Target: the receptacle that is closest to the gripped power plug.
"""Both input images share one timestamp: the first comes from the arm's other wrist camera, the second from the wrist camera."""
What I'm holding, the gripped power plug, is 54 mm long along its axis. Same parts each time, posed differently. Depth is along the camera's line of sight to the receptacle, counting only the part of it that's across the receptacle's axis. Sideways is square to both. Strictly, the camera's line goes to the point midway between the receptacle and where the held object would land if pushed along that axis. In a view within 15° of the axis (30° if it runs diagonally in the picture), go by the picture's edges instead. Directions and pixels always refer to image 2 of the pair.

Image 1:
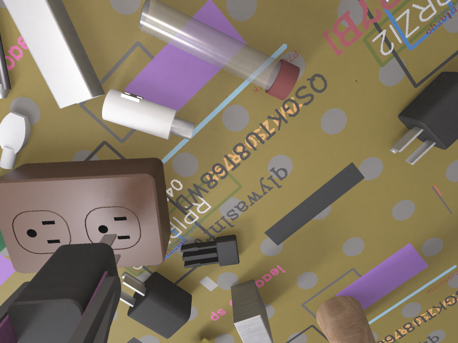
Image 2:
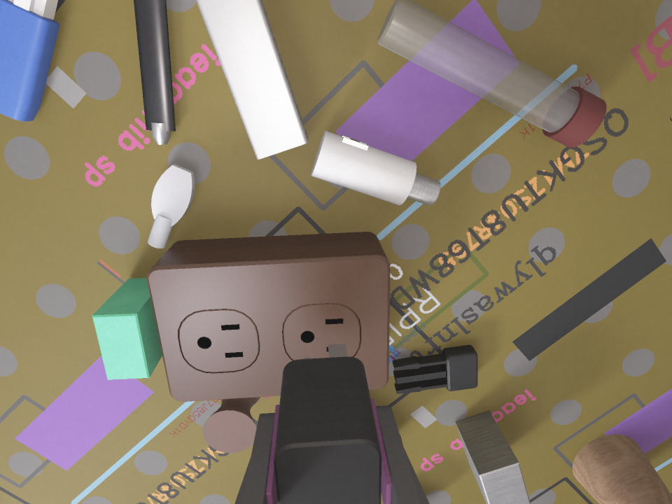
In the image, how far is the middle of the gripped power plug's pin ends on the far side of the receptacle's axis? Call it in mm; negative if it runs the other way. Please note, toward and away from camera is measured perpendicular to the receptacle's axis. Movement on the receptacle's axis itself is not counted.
0.0
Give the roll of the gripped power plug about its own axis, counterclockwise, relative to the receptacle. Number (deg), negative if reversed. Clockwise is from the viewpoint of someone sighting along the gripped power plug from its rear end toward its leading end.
0
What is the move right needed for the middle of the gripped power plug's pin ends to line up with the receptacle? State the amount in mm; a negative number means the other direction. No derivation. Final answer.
0.0
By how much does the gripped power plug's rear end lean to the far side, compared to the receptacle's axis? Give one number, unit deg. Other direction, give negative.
0

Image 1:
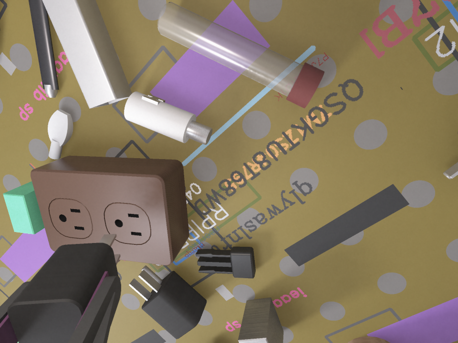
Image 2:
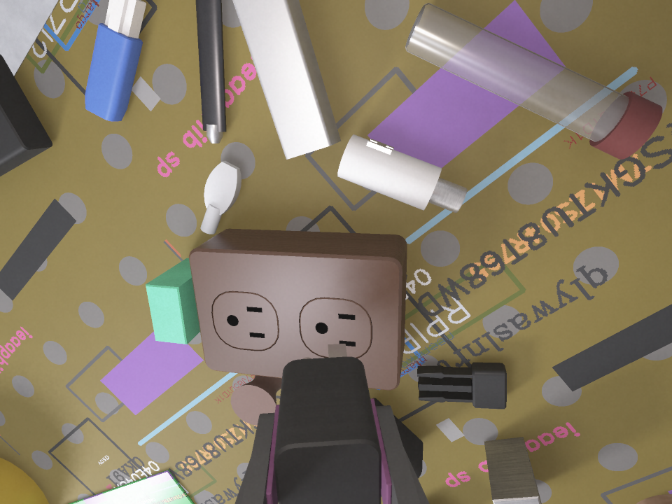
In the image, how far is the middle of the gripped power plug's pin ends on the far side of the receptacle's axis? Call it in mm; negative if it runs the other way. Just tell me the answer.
-2.2
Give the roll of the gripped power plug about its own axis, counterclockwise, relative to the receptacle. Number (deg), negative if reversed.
0
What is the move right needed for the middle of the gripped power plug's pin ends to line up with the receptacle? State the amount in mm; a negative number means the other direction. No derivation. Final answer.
-0.7

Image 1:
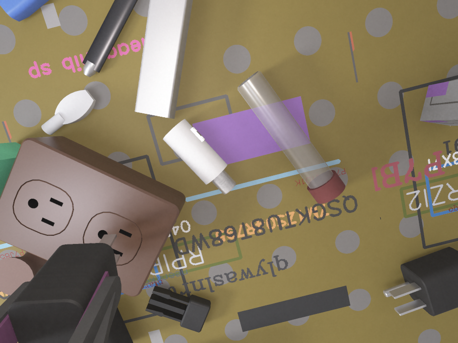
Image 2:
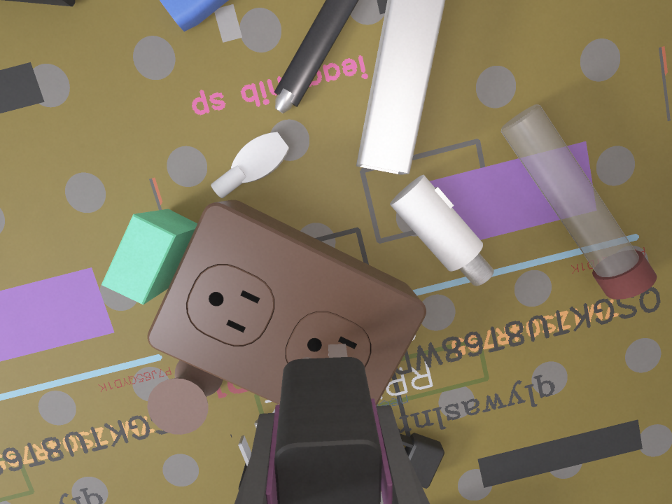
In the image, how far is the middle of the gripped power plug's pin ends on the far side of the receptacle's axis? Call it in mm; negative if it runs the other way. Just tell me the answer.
0.3
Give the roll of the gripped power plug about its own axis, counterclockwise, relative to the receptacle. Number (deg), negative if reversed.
28
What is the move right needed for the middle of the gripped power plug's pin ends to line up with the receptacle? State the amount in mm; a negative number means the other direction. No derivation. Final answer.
2.0
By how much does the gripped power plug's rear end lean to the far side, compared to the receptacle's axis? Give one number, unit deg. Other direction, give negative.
11

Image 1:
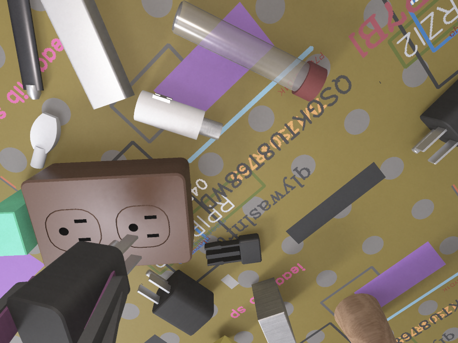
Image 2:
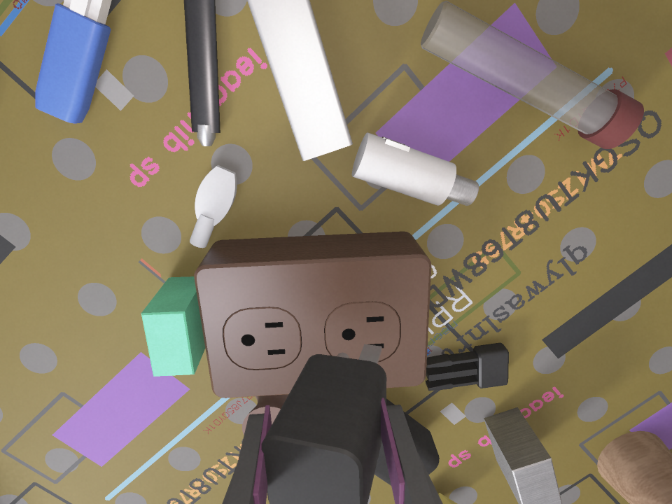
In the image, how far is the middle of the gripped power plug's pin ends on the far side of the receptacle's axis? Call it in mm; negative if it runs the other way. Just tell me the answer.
-3.0
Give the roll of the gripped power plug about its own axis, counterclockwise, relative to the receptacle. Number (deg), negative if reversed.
0
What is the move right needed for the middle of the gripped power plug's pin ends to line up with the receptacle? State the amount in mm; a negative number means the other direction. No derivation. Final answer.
3.3
